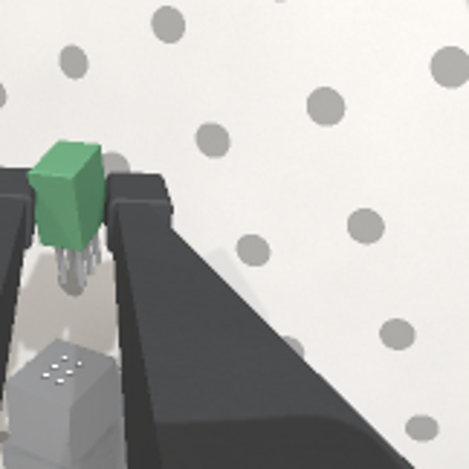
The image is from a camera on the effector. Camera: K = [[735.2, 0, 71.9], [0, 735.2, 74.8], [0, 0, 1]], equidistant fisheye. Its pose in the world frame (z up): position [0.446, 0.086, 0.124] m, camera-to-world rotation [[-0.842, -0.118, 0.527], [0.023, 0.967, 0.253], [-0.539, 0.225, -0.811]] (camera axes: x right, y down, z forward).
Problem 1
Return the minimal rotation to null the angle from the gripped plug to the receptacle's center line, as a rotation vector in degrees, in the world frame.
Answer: [8, 0, -2]
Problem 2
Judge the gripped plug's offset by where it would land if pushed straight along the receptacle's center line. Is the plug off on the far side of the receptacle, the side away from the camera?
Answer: No
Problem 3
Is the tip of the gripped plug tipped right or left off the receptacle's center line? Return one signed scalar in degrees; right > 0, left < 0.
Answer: +6
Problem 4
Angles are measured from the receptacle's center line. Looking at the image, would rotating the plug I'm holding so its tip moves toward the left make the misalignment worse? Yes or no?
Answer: No
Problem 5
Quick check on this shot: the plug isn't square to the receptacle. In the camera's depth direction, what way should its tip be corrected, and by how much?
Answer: Toward the camera, 6°
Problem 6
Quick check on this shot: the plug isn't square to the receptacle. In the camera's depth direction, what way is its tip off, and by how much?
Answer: Away from the camera, 6°
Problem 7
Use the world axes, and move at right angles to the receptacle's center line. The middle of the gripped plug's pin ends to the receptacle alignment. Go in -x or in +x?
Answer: +x
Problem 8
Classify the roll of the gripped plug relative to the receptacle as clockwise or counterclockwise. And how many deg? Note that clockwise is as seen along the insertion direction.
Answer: Can't tell exactly from this view: probably between 10 deg clockwise and 18 deg counterclockwise. I'd look again from closer, or from another side.
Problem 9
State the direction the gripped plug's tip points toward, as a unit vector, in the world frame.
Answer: [-0.03, 0.99, -0.15]
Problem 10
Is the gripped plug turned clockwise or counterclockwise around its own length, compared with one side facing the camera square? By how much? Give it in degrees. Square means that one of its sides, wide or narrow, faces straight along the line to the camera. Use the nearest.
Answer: Can't tell exactly from this view: probably between 41 deg clockwise and 13 deg clockwise. A closer look or another angle would help.
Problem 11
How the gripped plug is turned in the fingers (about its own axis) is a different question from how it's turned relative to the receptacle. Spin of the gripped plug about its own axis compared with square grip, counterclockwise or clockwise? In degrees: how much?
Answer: Unclear from this view: probably between 32 deg clockwise and 4 deg clockwise. I'd look again from closer, or from another side.
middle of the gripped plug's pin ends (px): [81, 272]
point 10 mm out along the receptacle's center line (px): [60, 331]
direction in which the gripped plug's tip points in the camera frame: [0.12, 0.93, 0.35]
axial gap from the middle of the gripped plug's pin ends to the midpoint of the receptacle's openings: 27 mm
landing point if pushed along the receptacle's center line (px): [84, 389]
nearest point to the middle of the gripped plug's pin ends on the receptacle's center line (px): [58, 255]
